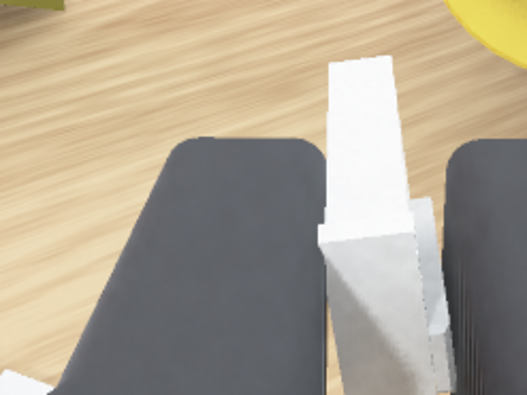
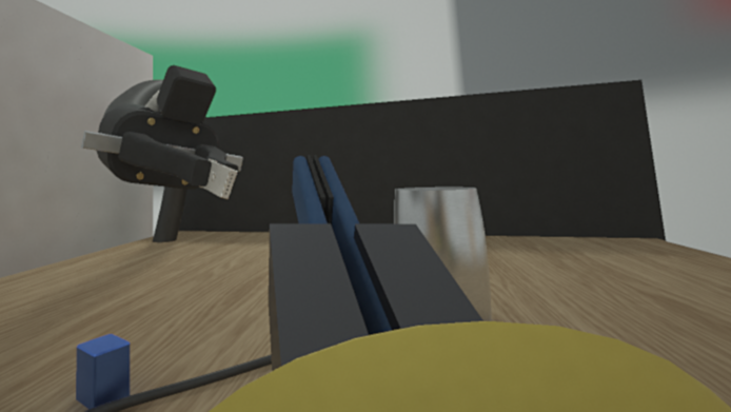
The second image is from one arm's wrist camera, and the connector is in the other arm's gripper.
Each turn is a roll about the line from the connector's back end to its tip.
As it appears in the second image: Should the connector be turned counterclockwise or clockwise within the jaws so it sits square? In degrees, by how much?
Counterclockwise, 8.5°
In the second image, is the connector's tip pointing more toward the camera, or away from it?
Toward
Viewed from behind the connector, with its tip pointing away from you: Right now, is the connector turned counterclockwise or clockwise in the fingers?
Counterclockwise
